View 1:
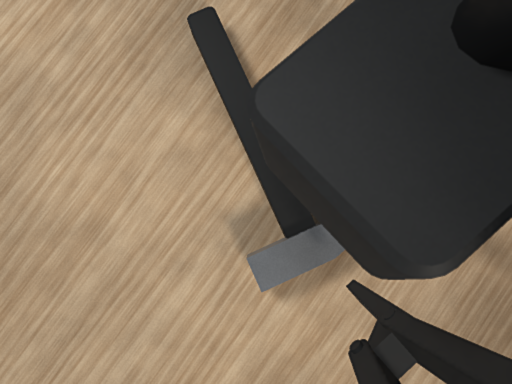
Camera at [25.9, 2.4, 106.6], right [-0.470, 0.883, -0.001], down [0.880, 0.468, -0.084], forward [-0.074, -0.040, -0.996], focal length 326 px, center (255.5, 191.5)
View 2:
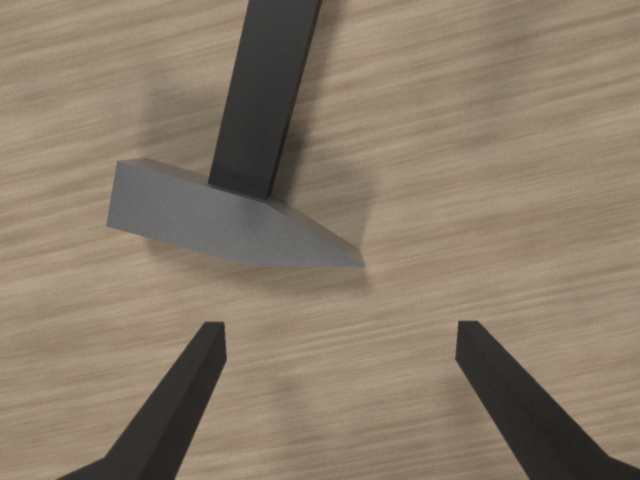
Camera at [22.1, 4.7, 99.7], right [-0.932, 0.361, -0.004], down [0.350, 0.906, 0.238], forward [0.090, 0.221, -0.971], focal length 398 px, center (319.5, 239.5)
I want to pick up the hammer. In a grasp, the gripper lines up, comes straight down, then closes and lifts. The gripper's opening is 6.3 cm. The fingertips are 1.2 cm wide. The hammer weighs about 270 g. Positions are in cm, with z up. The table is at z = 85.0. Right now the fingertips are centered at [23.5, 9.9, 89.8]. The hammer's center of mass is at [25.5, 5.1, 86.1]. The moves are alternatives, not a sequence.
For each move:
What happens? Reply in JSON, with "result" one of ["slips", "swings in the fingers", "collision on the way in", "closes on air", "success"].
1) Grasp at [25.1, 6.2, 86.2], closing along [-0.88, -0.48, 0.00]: {"result": "success"}
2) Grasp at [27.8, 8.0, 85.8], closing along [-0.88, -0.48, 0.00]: {"result": "collision on the way in"}
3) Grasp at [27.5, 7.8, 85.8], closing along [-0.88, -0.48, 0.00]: {"result": "collision on the way in"}
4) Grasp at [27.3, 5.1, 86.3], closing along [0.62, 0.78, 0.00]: {"result": "success"}
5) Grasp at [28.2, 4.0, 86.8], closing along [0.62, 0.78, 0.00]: {"result": "success"}
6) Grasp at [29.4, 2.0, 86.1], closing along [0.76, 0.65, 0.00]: {"result": "closes on air"}
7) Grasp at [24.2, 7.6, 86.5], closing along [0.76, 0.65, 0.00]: {"result": "success"}
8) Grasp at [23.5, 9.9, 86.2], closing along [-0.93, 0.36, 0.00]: {"result": "closes on air"}
